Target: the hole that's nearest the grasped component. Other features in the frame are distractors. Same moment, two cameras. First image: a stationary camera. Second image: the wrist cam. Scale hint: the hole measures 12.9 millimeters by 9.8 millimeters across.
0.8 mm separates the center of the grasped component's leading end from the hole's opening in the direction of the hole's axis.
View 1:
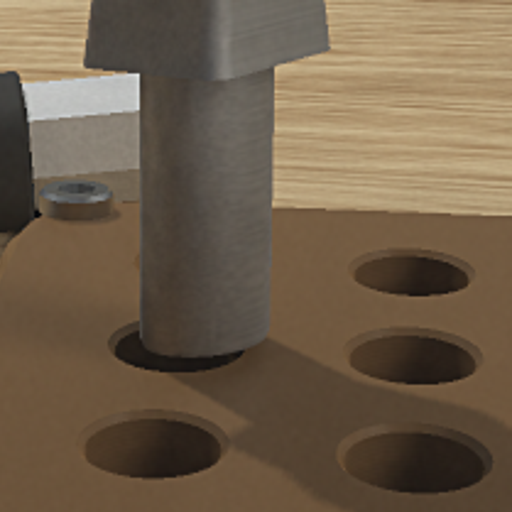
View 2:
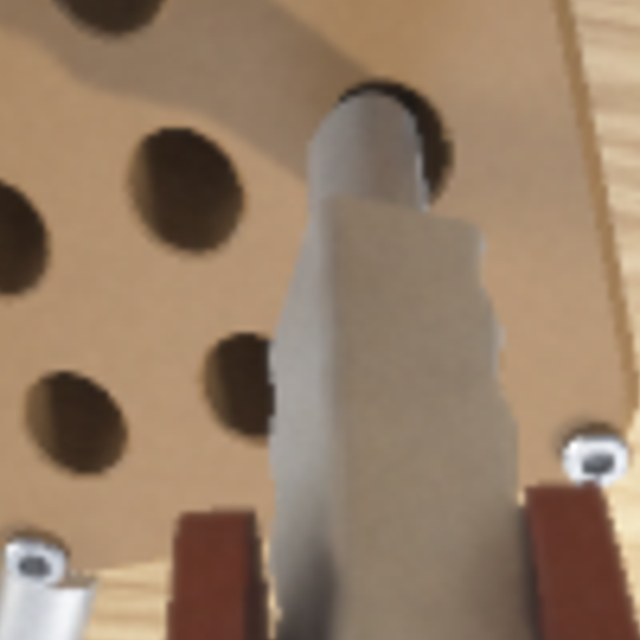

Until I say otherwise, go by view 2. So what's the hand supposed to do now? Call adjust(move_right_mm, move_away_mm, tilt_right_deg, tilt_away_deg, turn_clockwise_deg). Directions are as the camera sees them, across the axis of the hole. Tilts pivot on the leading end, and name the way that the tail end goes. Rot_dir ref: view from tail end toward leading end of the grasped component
adjust(2.3, 0.2, -2, -2, -29)
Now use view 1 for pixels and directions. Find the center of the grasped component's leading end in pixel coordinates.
(205, 338)
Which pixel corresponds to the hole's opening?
(177, 343)
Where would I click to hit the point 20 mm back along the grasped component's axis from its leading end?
(207, 82)
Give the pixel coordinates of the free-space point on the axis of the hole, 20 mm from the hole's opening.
(185, 92)
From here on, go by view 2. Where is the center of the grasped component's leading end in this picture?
(362, 152)
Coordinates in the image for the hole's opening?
(389, 149)
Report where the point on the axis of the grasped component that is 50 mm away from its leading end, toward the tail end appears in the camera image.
(395, 570)
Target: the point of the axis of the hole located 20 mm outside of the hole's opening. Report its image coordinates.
(392, 273)
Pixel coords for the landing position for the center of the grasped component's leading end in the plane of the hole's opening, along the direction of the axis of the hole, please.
(362, 147)
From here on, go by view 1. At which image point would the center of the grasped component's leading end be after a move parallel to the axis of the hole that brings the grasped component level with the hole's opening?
(204, 348)
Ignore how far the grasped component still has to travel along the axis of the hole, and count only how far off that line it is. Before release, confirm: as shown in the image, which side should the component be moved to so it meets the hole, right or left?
Left
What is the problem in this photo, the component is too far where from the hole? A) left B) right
B
